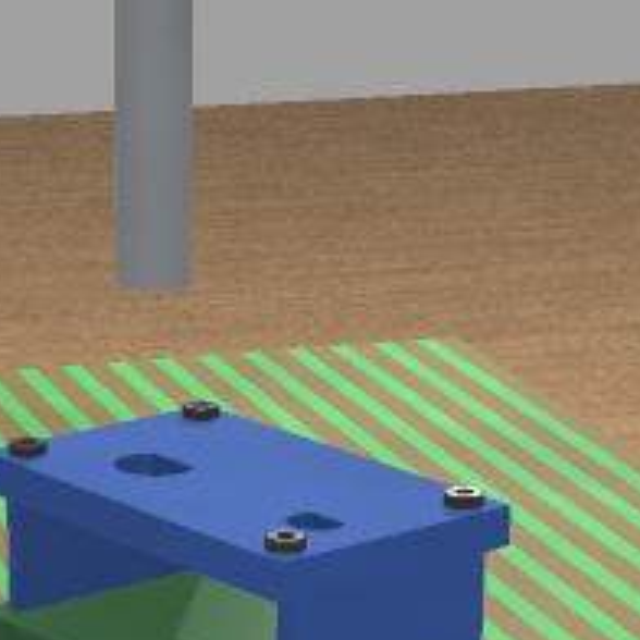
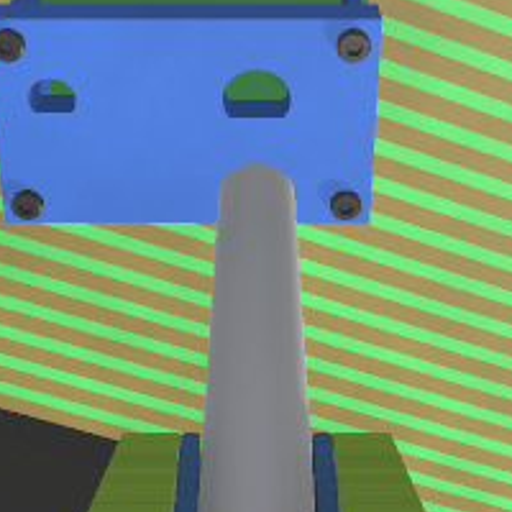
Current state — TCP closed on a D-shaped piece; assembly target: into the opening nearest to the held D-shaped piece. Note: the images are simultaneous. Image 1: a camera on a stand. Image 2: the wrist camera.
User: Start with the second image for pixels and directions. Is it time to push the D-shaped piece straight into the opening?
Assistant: Yes. It's lined up and straight, so slide it straight in.
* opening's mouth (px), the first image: (155, 464)
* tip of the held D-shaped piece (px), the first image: (154, 281)
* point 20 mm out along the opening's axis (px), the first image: (155, 350)
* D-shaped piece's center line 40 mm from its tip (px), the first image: (154, 40)
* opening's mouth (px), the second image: (256, 99)
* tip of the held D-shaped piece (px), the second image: (256, 195)
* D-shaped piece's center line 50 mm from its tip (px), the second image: (256, 457)
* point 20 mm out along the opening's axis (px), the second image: (256, 156)
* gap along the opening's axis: 32 mm
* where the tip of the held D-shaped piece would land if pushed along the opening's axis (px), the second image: (256, 99)
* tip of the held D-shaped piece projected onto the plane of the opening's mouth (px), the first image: (154, 464)
